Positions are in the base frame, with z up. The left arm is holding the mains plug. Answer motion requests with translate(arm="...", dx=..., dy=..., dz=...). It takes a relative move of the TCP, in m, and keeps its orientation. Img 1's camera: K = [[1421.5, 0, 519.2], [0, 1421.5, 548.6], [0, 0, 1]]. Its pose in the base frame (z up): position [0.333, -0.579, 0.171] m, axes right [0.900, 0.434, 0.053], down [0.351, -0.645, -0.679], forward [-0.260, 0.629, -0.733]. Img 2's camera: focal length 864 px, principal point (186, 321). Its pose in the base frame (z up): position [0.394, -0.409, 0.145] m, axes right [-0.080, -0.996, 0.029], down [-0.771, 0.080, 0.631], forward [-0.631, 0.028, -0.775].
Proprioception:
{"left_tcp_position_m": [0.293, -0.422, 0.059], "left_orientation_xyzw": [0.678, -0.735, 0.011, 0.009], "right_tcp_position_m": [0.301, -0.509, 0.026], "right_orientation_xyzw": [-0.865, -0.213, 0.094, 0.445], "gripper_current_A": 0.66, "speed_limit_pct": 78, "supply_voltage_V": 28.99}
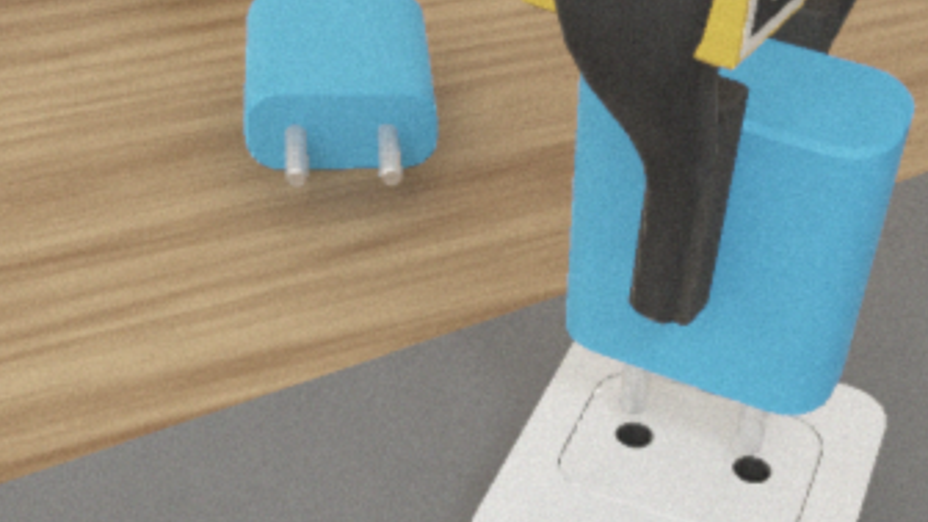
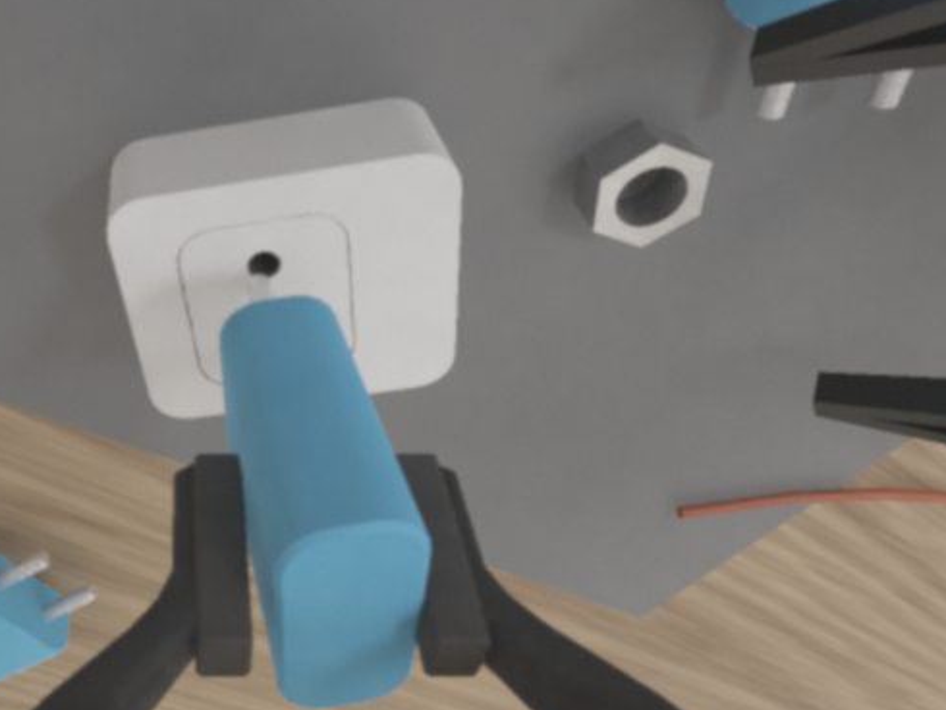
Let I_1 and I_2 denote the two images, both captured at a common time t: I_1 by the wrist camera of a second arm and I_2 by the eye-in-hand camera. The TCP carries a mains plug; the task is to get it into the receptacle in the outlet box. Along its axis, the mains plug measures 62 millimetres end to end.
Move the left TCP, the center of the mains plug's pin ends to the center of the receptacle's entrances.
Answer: translate(arm="left", dx=0.002, dy=-0.002, dz=-0.003)
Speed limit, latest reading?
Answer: 78%
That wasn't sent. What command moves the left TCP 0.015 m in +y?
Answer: translate(arm="left", dx=0.000, dy=0.015, dz=0.000)
